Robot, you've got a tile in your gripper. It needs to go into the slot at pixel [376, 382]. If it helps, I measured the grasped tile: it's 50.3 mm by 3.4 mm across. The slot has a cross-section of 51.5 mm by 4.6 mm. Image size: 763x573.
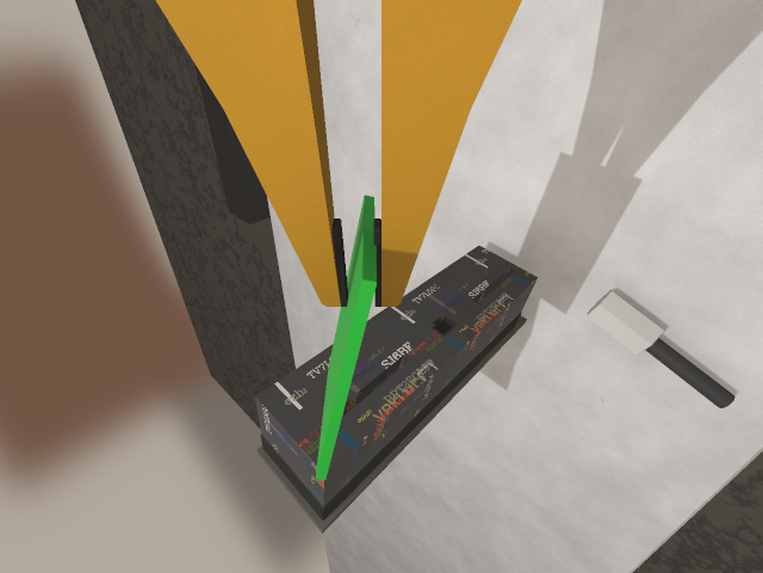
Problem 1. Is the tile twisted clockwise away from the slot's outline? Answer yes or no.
No

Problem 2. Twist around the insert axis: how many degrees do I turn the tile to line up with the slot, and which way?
44°, clockwise

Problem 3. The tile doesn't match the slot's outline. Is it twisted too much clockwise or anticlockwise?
anticlockwise

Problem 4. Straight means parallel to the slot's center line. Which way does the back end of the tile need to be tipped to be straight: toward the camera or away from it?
The back end needs to be tipped toward the camera.

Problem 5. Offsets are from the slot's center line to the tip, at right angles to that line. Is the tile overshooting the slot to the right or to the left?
left

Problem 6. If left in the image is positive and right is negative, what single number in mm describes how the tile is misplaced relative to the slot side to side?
+19.6 mm

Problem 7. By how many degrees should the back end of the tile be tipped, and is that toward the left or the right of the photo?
6°, toward the left.

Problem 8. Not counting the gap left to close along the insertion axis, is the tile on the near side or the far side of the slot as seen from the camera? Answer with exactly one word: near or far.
near

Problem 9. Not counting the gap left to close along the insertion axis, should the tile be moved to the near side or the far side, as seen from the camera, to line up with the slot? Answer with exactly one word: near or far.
far

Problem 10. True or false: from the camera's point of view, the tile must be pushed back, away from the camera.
True
